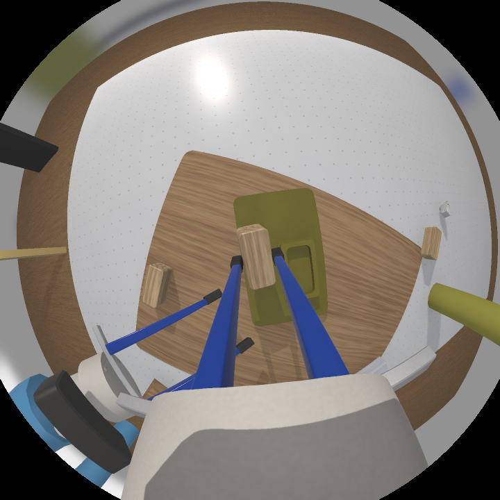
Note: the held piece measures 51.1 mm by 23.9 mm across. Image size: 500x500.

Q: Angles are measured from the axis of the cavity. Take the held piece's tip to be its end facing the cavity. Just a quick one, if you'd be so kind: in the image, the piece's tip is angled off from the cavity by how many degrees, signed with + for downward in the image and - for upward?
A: -14.4°
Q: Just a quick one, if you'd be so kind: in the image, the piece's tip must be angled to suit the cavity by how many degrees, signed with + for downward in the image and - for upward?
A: +14.4°
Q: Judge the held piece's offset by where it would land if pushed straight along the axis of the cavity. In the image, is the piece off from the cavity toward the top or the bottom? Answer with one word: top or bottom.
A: top
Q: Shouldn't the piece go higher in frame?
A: No
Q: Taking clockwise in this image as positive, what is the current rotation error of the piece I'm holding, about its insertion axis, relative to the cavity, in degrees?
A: -3.0°
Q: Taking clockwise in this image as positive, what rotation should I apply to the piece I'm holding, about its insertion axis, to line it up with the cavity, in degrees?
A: +3.0°
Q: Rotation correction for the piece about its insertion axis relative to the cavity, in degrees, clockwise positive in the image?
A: +3.0
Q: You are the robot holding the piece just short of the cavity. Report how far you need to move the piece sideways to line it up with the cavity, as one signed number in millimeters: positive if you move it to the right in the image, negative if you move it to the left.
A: +51.1 mm
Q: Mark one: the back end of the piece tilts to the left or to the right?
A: right
